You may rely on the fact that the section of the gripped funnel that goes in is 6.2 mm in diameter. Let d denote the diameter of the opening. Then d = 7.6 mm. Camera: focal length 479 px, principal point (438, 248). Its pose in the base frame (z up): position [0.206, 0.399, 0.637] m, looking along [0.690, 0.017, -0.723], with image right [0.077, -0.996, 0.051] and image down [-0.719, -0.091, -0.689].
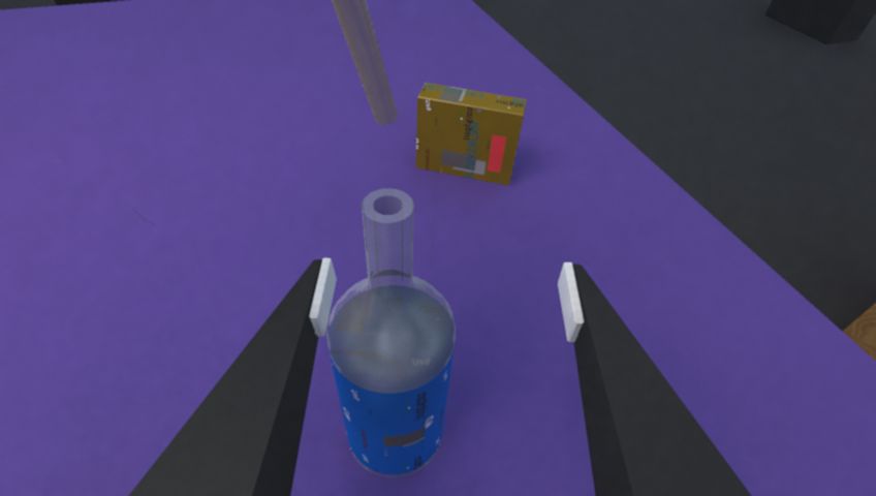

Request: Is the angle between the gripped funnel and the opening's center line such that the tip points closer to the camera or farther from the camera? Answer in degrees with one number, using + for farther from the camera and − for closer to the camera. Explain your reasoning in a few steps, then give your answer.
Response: If it were straight, the gripped funnel would be seen about 59° from end-on
It's seen about 56° from end-on
Its top leans 59 - 56 = 3° closer to the camera, so its tip points farther from the camera
So: +3
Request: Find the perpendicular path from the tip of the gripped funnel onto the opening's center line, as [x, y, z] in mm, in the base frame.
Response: [-0.2, 0.4, 0.0]
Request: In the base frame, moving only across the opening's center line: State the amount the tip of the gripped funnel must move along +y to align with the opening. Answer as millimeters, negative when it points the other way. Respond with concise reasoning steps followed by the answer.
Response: Move right ≈ -0.4 mm, along [0.17, -0.99, 0.00]
Move farther from the camera ≈ -0.1 mm, along [0.99, 0.17, 0.00]
y: -0.4 × -0.99 + -0.1 × 0.17 = 0.4 mm
So: +0.4
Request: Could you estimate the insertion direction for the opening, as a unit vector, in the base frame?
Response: [0.00, 0.00, -1.00]
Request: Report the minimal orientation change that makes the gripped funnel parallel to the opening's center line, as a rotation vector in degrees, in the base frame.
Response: [13, 6, 0]
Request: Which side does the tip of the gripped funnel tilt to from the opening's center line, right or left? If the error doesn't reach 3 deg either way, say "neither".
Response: right
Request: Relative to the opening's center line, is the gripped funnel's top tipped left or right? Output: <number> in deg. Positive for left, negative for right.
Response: +14
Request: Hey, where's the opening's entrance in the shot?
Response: (387, 205)
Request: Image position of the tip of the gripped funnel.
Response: (386, 118)
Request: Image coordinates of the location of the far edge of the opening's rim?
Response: (387, 195)
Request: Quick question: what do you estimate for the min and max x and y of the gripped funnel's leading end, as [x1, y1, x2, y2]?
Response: [375, 110, 397, 125]
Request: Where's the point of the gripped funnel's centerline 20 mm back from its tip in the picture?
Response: (358, 29)
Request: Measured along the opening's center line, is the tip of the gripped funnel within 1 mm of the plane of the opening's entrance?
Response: no
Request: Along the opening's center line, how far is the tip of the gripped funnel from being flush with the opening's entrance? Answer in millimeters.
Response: 25.1 mm
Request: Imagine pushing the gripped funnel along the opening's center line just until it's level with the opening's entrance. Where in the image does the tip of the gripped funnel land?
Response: (389, 204)
